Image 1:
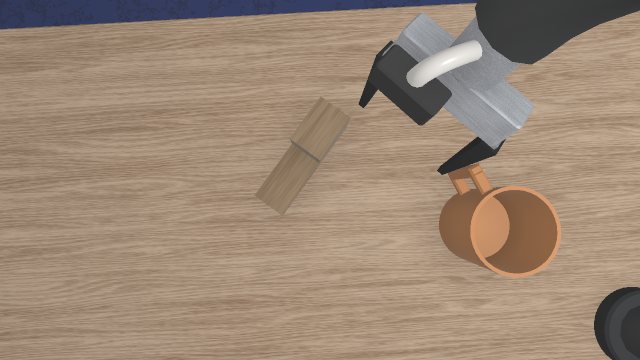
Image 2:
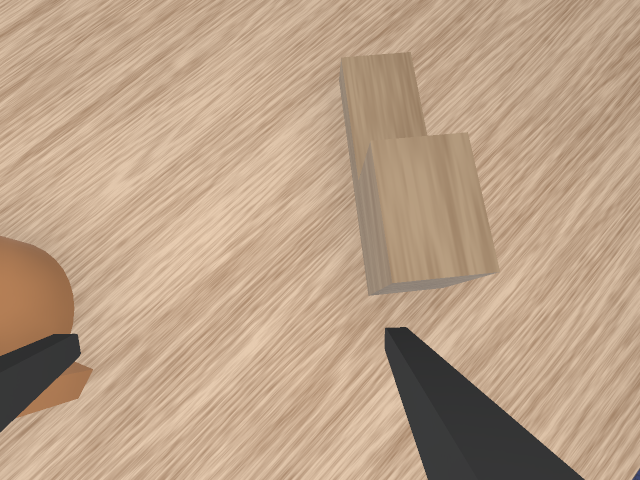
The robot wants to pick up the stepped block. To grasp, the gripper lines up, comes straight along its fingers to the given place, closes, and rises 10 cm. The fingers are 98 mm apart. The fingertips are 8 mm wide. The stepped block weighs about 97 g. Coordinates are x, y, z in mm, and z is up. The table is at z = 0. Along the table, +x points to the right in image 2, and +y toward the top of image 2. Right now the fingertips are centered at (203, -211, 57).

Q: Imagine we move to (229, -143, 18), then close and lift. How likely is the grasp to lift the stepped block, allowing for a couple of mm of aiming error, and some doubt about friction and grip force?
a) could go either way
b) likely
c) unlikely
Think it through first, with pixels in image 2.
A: Open fingertips: (212, 192) and (416, 189)
Their height above the table: 18 mm
Way in: a finger hits the stepped block at (463, 204).
Answer: c
